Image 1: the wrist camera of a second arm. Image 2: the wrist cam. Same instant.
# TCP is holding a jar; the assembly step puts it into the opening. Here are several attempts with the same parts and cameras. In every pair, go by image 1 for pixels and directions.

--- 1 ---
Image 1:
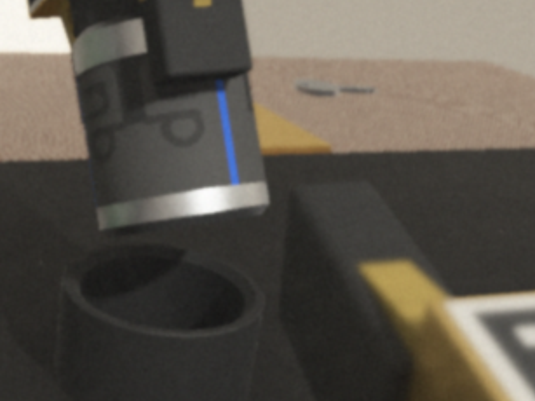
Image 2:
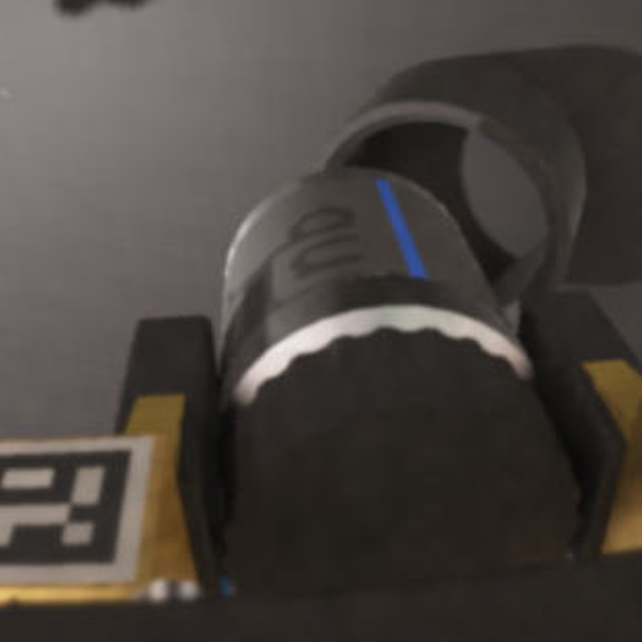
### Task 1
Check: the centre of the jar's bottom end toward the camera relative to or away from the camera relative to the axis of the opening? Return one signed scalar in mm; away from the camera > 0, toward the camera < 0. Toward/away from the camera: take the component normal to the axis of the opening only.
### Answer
-8

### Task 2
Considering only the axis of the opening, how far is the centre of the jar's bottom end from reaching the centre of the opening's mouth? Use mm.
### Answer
18 mm

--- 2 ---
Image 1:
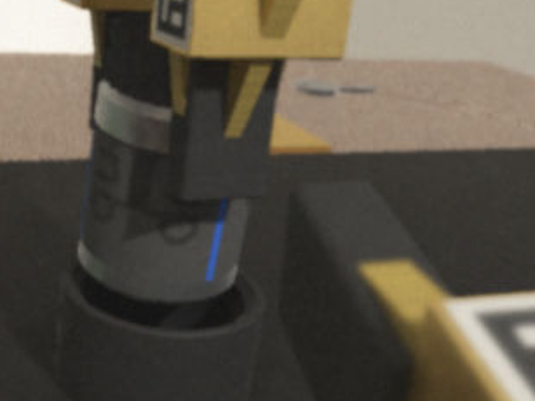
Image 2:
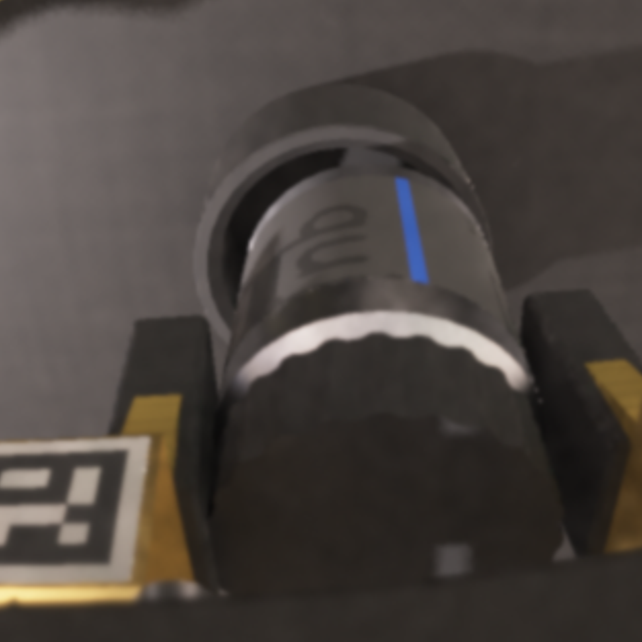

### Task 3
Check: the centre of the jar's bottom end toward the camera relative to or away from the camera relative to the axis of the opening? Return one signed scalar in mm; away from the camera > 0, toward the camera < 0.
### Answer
3

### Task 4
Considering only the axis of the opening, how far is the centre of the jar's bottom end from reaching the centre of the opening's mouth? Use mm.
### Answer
2 mm

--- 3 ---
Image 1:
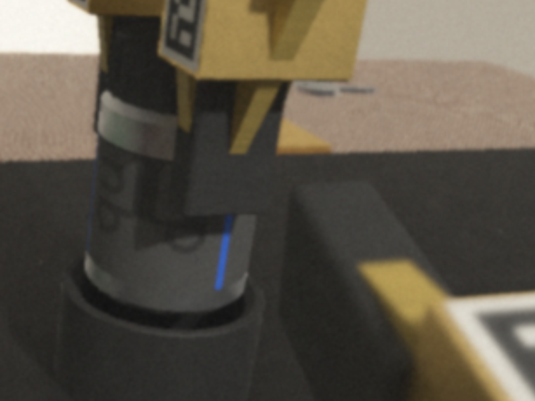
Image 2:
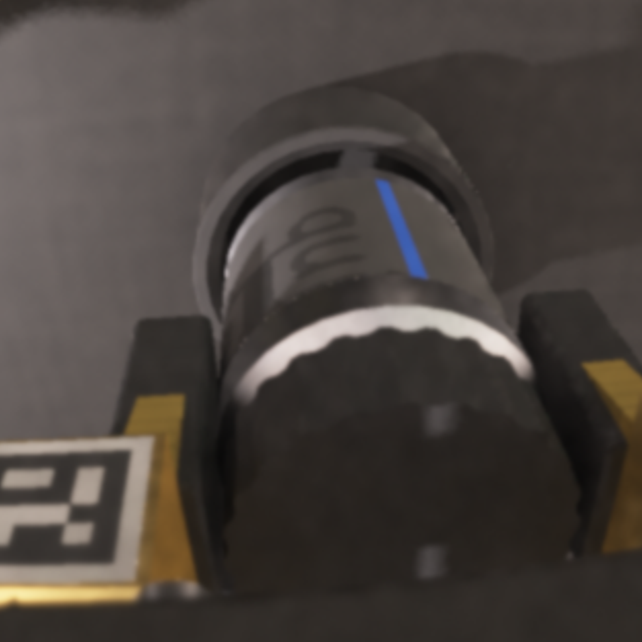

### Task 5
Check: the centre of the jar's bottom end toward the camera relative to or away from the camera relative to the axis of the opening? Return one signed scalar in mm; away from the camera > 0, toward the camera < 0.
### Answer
0

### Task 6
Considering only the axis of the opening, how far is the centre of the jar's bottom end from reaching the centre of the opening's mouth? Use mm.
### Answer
1 mm

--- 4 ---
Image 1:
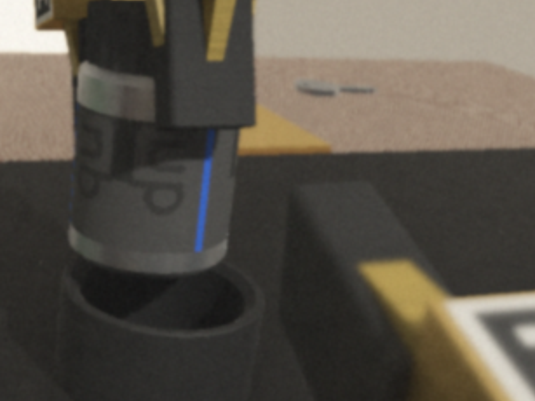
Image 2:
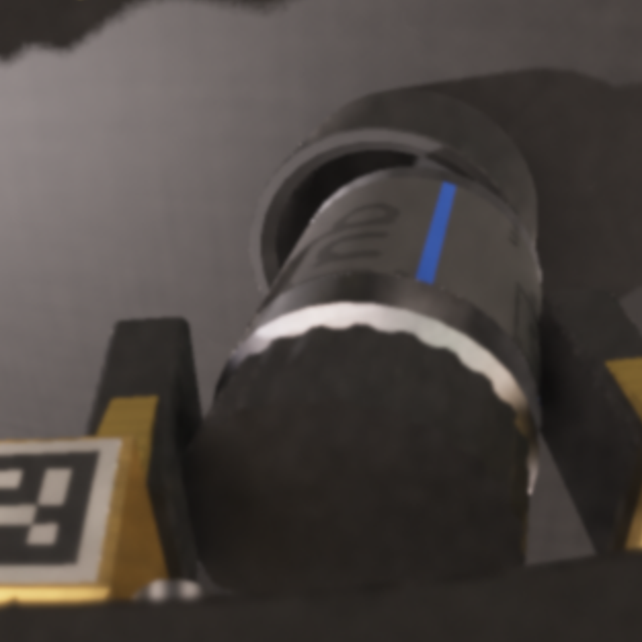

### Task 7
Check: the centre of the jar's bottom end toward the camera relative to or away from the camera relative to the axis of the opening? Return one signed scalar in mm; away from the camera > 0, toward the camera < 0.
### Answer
5

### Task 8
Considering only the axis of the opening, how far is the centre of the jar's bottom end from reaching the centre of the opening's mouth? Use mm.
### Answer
6 mm

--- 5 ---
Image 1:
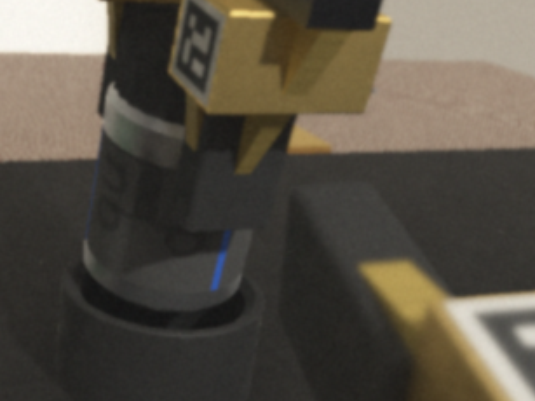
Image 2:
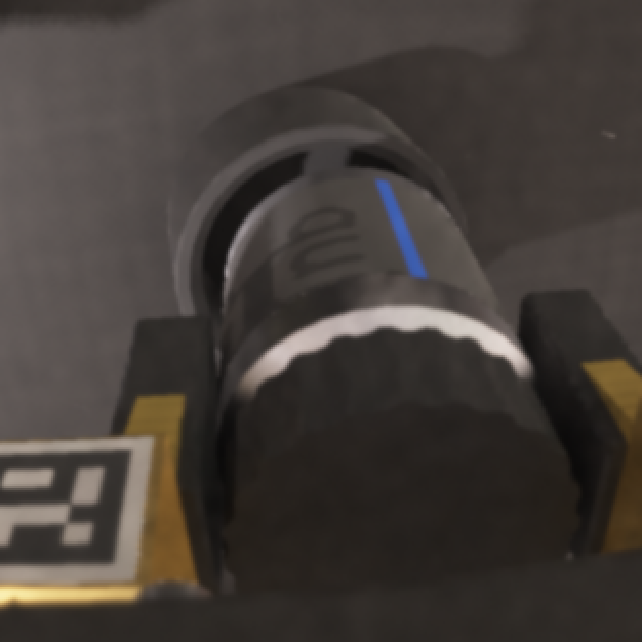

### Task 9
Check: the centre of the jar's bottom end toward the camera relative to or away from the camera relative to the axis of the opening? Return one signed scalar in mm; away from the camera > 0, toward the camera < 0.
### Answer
2

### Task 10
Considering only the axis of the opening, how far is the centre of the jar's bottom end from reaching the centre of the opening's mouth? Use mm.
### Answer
2 mm
